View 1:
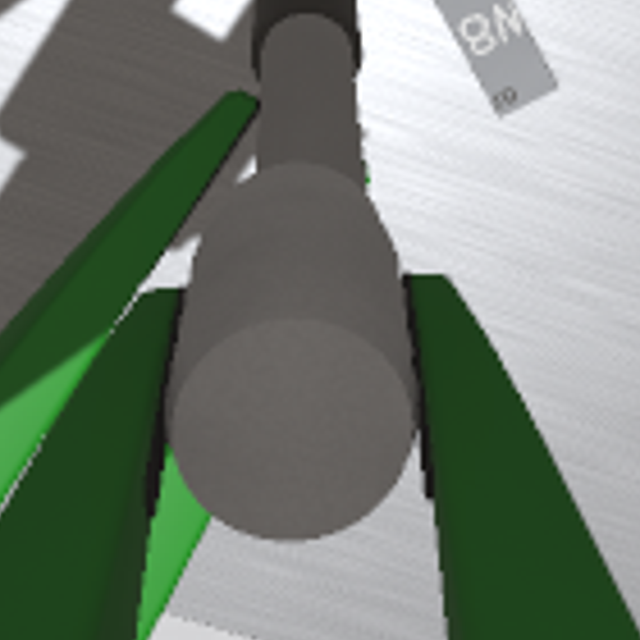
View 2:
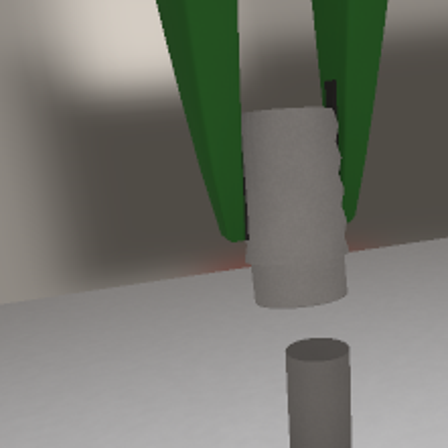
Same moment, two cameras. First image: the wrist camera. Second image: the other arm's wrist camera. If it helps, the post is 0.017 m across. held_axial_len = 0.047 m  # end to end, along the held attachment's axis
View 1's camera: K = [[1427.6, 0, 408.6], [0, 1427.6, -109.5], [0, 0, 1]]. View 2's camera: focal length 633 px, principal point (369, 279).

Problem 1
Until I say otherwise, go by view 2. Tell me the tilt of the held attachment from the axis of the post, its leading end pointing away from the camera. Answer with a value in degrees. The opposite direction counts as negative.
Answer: -5
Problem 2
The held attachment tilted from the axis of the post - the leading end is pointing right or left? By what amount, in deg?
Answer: 4° right
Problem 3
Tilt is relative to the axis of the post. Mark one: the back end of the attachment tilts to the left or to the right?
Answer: left
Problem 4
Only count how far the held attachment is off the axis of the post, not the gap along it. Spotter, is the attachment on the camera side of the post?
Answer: No
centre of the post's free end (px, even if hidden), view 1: (311, 220)
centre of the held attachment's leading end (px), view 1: (296, 247)
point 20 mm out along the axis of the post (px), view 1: (313, 294)
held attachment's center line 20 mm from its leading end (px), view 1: (295, 314)
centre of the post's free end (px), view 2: (317, 349)
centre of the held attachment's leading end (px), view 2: (301, 297)
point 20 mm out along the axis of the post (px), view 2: (315, 275)
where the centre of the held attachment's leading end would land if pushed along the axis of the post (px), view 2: (303, 347)
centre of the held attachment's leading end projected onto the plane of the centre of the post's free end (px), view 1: (296, 199)
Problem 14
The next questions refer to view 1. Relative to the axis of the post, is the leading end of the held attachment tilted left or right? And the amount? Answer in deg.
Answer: 1° right
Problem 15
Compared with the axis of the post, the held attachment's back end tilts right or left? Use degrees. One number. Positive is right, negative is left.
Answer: -1
